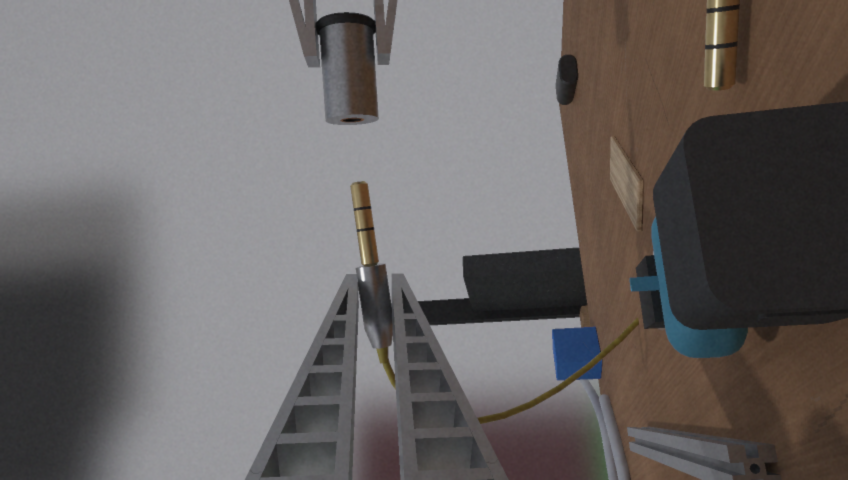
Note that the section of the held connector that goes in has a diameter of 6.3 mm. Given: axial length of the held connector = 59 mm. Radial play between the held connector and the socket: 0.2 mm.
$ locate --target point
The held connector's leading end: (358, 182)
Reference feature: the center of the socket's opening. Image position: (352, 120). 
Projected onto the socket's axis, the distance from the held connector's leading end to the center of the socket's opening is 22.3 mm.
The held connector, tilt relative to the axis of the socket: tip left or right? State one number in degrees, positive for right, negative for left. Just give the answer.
-4

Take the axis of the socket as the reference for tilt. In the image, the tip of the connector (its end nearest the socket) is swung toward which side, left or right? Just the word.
left
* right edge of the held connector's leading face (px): (364, 181)
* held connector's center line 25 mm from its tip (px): (368, 251)
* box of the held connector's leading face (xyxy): [352, 181, 364, 183]
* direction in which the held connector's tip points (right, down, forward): [-0.14, -0.99, -0.03]
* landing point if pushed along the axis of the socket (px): (354, 119)
